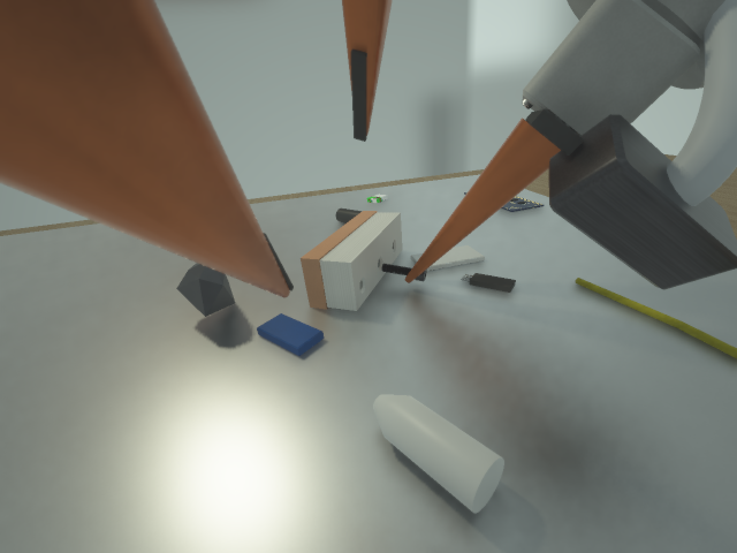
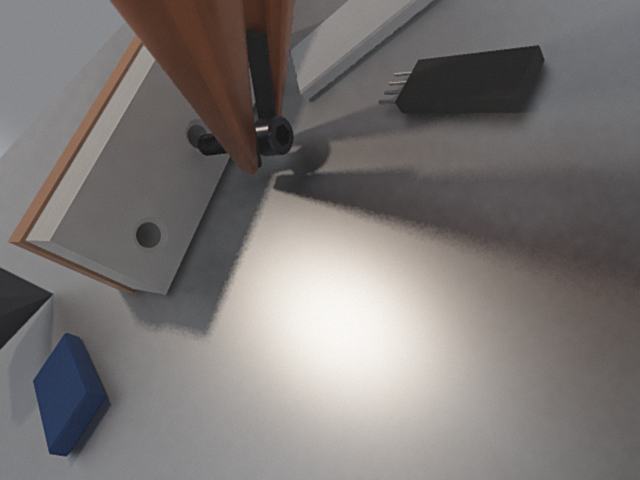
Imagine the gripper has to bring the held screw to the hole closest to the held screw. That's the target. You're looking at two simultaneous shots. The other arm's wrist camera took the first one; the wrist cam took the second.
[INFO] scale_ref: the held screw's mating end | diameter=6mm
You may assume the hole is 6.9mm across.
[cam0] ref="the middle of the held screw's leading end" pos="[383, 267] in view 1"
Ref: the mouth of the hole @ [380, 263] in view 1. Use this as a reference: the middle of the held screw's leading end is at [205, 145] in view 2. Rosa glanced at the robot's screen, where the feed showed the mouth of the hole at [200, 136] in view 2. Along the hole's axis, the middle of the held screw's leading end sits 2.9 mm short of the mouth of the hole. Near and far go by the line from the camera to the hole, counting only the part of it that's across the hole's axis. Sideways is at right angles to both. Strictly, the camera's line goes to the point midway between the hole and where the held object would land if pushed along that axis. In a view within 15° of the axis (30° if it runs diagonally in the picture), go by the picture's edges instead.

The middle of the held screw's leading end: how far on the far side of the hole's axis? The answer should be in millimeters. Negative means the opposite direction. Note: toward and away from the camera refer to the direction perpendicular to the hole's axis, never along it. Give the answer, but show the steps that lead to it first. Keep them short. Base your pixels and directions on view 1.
View 1: tip at [383, 267], hole at [380, 263]
View 2: tip at [205, 145], hole at [200, 136]
Let g be the gap along the axis, d the offset away from view 1's camera, and s the offset downward in view 1
s ≈ 2.3 mm
In view 1 it looks 2.0 mm out along the axis: 0.94 g + 0.33 d = 2.0
In view 2 it looks 0.4 mm out along the axis: 0.57 g + 0.8 d + 0.19 s = 0.4
Solving: g = 2.9 mm, d = -2.1 mm
=> -2.1

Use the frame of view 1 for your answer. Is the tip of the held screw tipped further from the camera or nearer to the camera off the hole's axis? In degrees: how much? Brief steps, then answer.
If it were straight, the held screw would be seen about 71° from end-on
It's seen about 74° from end-on
Its back end leans 74 - 71 = 3° further from the camera, so its tip points nearer to the camera
=> 3° nearer

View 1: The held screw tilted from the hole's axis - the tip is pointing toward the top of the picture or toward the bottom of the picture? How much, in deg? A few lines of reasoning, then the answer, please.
Tip at [383, 267]
20 mm back along its center line: [411, 272]
If it were straight, that would be at [412, 269]
The difference has a component of 2.9 px toward the bottom of the picture
At about 1.53 px/mm, that's 2.9 / 1.53 = 1.9 mm
Its back end leans asin(1.9 / 20) = 5° that way, so its tip points toward the top of the picture
=> 5° up
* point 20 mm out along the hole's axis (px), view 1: [408, 265]
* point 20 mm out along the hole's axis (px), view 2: [244, 123]
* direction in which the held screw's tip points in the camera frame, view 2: [-0.78, -0.05, 0.62]
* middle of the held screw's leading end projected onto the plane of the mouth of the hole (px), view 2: [199, 146]
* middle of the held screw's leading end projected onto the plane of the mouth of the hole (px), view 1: [379, 266]
